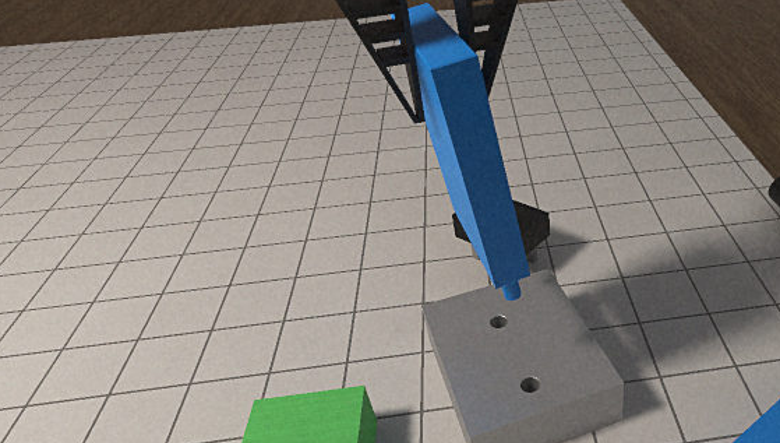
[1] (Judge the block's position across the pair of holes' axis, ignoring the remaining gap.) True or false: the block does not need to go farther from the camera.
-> True
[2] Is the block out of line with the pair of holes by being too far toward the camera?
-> No
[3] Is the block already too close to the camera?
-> No
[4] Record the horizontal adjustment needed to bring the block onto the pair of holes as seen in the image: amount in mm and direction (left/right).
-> 2.4 mm right
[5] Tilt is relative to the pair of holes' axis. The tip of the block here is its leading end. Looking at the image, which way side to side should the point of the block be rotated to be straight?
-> Left
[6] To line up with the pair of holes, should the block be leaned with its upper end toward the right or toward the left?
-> Its upper end should be leaned toward the right.
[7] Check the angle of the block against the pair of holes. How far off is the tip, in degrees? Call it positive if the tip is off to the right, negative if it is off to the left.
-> +7°
